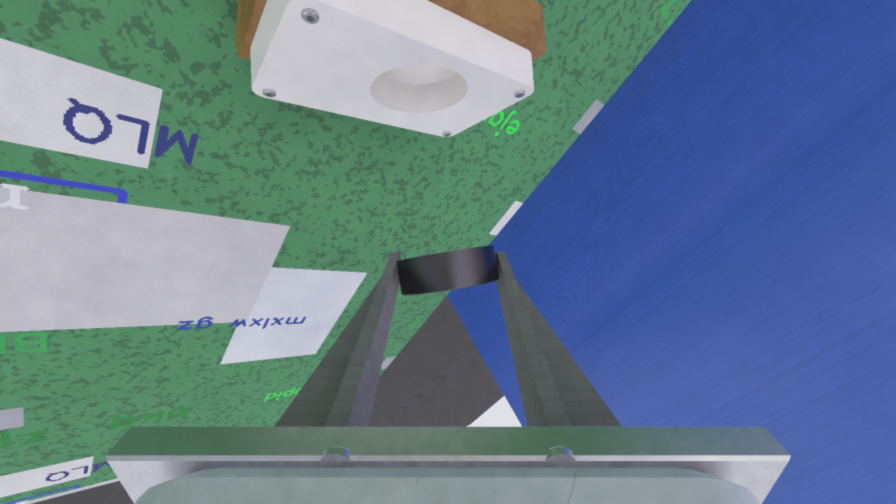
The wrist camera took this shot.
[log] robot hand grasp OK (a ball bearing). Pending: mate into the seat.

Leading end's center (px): (445, 253)
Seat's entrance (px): (419, 91)
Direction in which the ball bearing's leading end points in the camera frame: [-0.16, -0.99, 0.03]
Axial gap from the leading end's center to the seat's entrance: 60.3 mm
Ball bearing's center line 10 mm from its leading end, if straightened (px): (447, 281)
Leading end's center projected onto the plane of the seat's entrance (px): (435, 91)

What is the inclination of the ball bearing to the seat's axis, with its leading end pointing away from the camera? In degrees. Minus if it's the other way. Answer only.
-1

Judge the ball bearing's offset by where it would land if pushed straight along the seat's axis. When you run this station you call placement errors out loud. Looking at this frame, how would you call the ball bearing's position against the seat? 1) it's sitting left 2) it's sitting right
2
